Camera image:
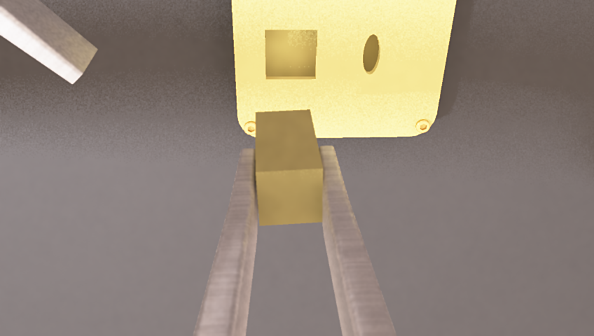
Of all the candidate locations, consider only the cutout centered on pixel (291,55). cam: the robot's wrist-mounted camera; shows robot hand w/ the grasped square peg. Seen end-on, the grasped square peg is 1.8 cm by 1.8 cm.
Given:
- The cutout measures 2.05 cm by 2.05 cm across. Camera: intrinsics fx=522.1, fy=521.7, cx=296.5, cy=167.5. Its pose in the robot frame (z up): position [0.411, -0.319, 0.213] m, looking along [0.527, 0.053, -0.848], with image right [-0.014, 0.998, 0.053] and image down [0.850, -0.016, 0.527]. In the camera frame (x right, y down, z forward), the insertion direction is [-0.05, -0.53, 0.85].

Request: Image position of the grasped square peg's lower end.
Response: x=283, y=134
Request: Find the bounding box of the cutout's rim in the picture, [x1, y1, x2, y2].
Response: [264, 29, 317, 79]
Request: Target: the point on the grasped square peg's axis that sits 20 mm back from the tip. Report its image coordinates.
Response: x=286, y=165
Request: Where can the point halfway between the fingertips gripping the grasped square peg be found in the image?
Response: x=288, y=168
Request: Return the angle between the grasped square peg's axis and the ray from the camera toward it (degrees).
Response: 28
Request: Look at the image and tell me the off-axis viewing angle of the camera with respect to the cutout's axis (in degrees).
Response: 20
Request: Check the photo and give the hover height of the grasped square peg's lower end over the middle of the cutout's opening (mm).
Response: 45
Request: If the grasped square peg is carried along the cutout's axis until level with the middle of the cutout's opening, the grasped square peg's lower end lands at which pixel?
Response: x=280, y=82
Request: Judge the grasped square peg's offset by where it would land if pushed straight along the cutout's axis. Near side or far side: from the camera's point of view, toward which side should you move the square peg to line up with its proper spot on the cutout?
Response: Near side
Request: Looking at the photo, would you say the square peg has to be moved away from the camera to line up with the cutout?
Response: No
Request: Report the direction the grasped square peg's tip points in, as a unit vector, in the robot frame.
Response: [0.00, -0.02, -1.00]
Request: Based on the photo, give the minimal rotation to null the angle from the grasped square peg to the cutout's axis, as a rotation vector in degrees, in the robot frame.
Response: [1, 0, 0]
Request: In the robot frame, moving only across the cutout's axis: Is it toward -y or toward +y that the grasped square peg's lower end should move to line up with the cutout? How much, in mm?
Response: 4 mm +y
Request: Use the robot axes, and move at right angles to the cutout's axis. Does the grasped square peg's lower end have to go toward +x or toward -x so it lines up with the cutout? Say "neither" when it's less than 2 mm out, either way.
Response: -x
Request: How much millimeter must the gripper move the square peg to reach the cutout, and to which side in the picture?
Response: 5 mm to the right
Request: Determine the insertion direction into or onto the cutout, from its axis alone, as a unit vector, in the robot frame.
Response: [0.00, 0.00, -1.00]
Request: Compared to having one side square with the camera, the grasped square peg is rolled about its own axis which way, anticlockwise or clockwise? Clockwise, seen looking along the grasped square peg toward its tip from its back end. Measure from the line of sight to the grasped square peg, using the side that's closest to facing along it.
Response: Clockwise
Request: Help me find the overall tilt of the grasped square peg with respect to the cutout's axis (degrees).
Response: 1
